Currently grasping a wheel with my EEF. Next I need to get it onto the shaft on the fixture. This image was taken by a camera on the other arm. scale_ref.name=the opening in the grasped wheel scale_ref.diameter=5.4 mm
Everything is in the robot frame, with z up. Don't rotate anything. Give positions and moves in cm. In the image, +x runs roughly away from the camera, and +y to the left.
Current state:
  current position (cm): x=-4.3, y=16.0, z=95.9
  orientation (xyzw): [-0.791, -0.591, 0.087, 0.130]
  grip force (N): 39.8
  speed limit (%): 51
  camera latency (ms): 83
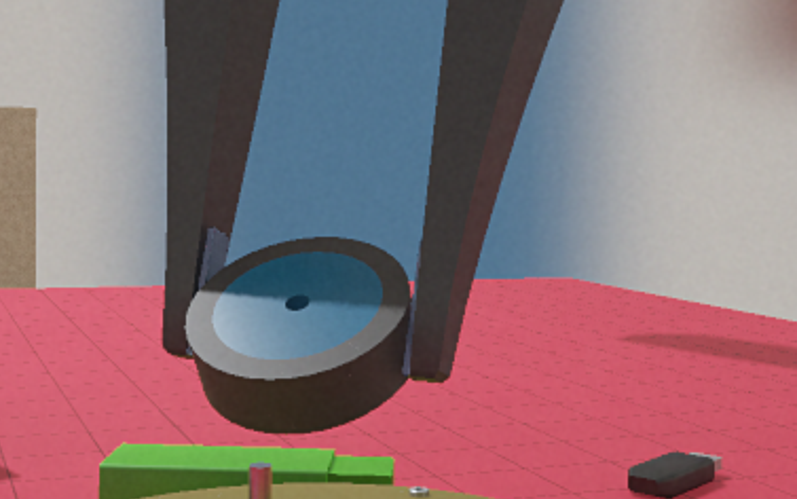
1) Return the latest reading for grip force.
39.8 N
